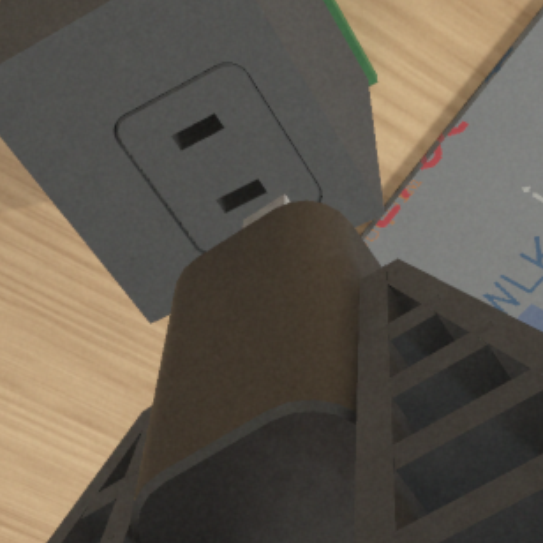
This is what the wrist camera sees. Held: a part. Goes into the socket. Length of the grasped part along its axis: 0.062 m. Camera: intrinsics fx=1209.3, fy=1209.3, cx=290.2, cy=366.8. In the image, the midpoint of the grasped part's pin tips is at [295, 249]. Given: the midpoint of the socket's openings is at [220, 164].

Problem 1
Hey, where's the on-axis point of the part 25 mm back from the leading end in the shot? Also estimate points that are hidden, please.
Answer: [296, 340]
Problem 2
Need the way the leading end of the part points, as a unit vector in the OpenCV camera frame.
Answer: [0.00, -0.49, 0.87]
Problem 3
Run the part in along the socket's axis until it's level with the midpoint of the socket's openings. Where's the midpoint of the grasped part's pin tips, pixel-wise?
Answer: [293, 128]
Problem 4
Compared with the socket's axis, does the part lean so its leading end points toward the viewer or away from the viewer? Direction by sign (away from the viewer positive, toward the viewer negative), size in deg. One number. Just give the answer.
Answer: 10
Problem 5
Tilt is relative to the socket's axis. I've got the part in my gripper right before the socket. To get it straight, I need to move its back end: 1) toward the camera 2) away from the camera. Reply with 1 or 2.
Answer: 2
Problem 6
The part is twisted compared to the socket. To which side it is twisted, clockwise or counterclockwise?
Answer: Counterclockwise
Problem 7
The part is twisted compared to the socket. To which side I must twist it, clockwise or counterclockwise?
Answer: Clockwise
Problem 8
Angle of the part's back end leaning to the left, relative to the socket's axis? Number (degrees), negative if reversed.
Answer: 1
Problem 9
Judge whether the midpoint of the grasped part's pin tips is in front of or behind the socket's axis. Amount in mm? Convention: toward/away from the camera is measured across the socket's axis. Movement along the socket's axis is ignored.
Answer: 6.7 mm in front
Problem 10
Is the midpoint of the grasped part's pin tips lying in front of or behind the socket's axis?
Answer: In front
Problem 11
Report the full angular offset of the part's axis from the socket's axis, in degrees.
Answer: 10
